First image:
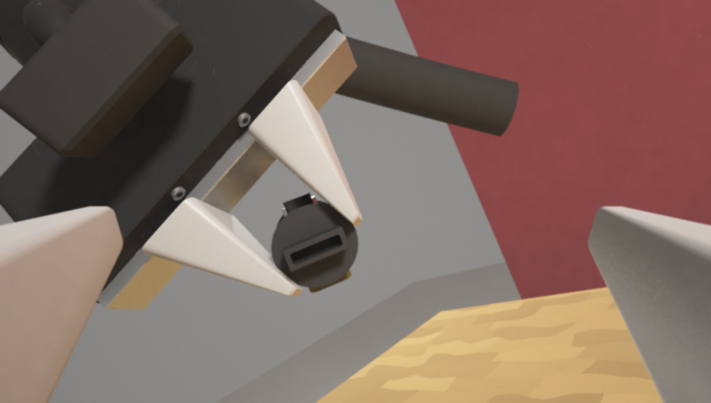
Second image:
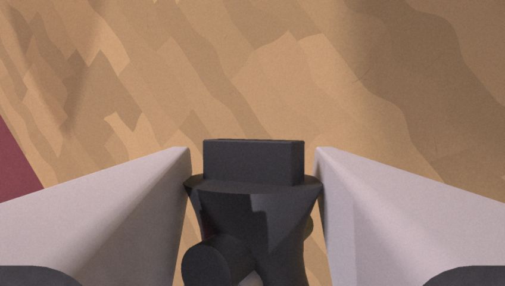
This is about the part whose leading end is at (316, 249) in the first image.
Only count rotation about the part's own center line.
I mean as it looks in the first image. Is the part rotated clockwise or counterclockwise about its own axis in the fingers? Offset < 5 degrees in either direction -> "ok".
clockwise
